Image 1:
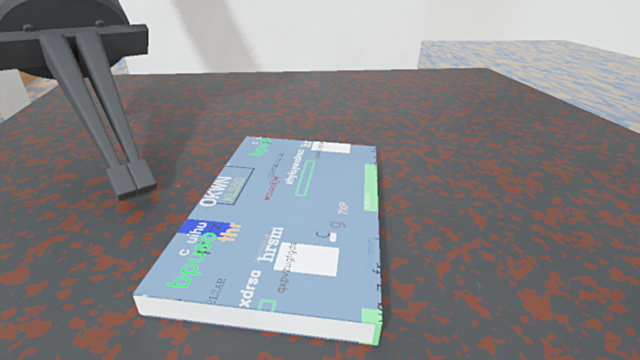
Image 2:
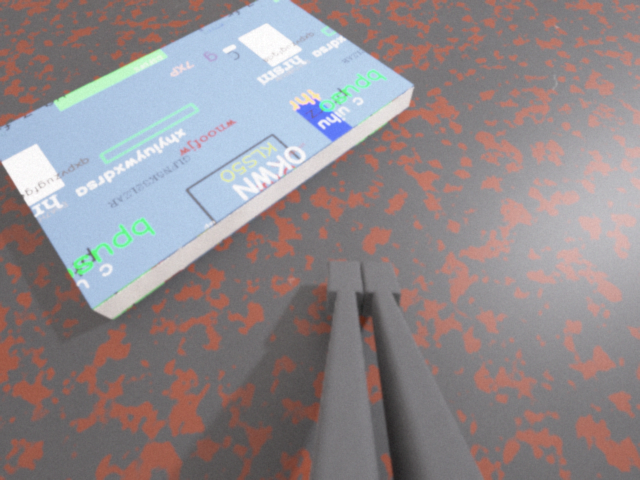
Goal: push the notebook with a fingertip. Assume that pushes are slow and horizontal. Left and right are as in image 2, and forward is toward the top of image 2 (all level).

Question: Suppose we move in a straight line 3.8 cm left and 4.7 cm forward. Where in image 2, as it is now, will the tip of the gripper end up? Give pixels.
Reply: [248, 154]

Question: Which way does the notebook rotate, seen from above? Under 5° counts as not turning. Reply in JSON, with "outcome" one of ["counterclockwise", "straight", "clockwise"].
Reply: {"outcome": "straight"}

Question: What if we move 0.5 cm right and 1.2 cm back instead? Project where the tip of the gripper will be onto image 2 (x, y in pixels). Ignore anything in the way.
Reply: [378, 311]

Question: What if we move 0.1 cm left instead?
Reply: [354, 273]
